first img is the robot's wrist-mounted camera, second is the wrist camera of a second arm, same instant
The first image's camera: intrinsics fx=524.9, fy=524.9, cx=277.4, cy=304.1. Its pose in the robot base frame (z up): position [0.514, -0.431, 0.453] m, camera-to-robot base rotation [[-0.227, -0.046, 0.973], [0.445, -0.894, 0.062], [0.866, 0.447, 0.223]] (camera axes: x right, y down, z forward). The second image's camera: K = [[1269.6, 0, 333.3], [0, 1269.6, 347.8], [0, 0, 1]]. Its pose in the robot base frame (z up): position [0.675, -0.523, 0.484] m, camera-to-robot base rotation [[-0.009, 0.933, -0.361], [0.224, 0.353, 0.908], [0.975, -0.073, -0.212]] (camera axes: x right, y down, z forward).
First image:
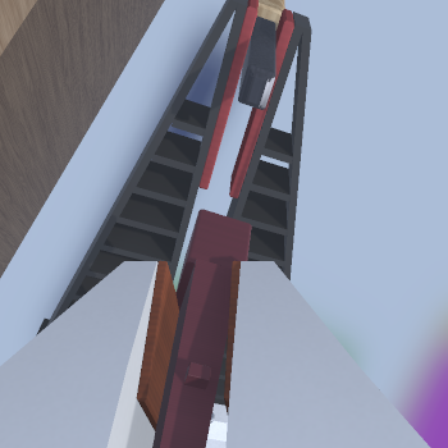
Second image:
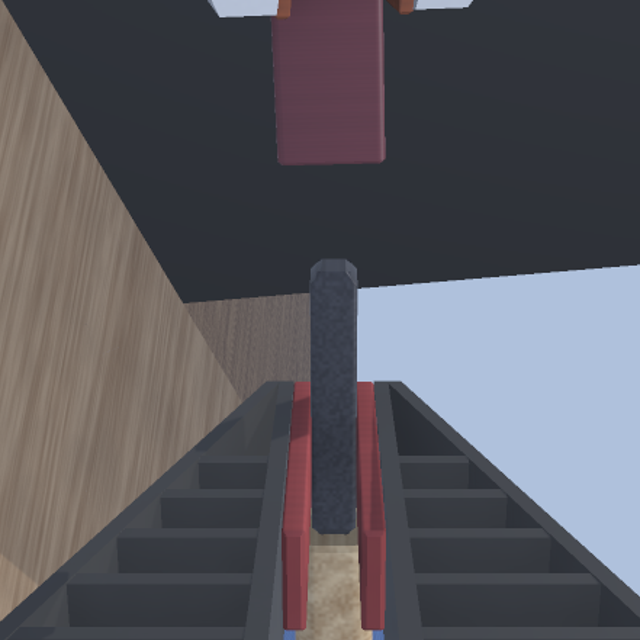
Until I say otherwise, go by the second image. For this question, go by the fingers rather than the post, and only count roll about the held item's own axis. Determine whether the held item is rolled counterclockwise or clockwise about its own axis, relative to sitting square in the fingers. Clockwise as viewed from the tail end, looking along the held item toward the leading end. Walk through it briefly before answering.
Across its leading end, its midline runs from (280, 150) to (384, 148)
Square in the fingers, that would run from (282, 155) to (380, 144)
So it's rolled about 20° clockwise
Answer: clockwise

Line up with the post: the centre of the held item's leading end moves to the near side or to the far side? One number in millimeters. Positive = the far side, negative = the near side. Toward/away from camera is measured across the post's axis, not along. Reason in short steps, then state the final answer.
The second image: leading end at (332, 149), post at (333, 265)
The first image: leading end at (218, 239), post at (256, 91)
Let g be the gap along the axis, d the offset away from the second image's camera, and s the offset to the right in the second image
s ≈ -0.1 mm
In the second image it looks 11.0 mm out along the axis: 0.95 g + 0.3 d = 11.0
In the first image it looks 26.5 mm out along the axis: 0.36 g - 0.91 d + 0.21 s = 26.5
Solving: g = 18.5 mm, d = -21.8 mm
Answer: 21.8

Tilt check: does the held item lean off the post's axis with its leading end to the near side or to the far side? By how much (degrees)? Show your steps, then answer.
Leading end at (332, 149)
10 mm back along its center line: (329, 43)
If it were straight, that would be at (332, 42)
The difference has a component of 0.4 px to the near side
At about 1.49 px/mm, that's 0.4 / 1.49 = 0.3 mm
Its tail end leans asin(0.3 / 10) = 2° that way, so its leading end points to the far side
Answer: 2 deg to the far side

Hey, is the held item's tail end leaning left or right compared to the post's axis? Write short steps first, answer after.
Leading end at (332, 149)
10 mm back along its center line: (329, 43)
If it were straight, that would be at (332, 42)
The difference has a component of 3.2 px left
At about 10.79 px/mm, that's 3.2 / 10.79 = 0.3 mm
Its tail end leans asin(0.3 / 10) = 2° that way, so its leading end points right
Answer: left

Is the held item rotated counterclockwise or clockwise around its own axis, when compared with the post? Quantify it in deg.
1 deg clockwise
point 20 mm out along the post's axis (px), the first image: (252, 140)
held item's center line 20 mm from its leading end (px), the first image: (203, 315)
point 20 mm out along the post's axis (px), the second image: (333, 93)
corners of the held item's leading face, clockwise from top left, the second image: (283, 136), (382, 133), (385, 163), (277, 166)
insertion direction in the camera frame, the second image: [0.00, 0.93, 0.36]
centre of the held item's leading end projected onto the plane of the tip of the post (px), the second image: (332, 330)
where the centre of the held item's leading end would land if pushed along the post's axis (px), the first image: (225, 188)

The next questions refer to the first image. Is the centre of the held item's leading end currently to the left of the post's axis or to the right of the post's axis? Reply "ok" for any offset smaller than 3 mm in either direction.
left
